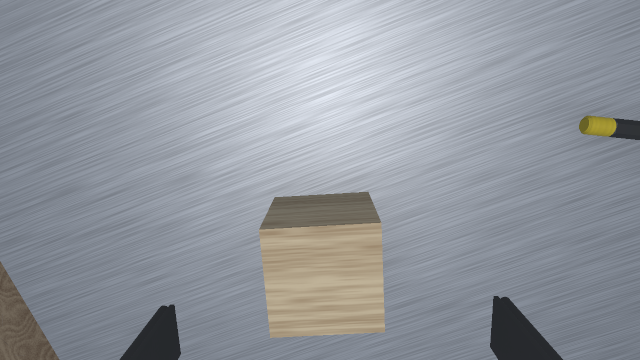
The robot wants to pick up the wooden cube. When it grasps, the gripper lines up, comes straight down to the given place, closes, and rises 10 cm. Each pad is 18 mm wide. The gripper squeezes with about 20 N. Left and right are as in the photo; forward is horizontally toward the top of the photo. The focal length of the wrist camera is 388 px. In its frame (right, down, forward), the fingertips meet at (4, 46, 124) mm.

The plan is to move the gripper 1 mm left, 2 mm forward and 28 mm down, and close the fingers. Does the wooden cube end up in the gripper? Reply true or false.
false

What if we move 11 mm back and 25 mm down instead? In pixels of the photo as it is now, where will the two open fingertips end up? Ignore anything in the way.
(203, 317) and (461, 310)
